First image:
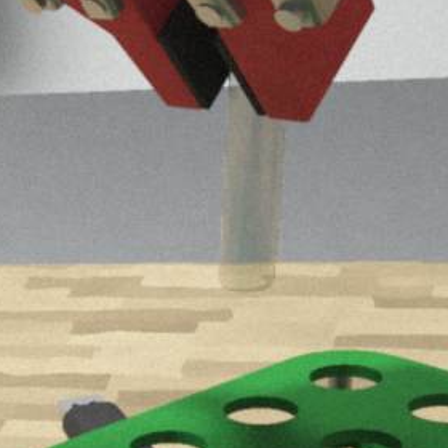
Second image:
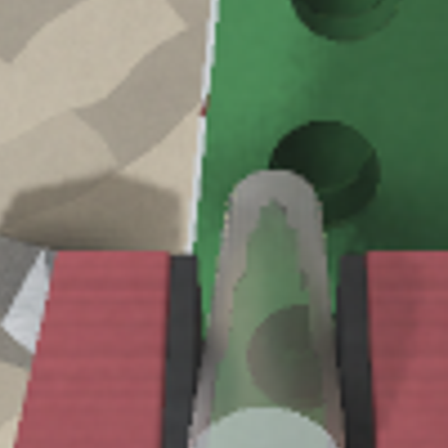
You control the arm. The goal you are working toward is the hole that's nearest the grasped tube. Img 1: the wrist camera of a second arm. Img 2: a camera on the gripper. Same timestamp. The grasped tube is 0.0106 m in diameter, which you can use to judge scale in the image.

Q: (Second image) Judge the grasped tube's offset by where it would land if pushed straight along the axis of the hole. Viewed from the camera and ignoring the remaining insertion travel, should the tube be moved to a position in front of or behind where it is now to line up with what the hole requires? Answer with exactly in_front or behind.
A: behind
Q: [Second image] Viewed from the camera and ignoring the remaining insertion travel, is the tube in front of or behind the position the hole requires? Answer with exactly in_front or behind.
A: in_front
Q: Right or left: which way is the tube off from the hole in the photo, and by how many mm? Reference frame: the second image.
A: Left, 6 mm
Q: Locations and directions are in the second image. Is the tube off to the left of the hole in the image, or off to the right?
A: It's off to the left.
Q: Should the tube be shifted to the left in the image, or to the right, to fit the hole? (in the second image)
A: It should be shifted to the right.
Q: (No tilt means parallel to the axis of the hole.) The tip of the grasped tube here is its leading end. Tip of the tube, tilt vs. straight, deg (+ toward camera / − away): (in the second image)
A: -3°
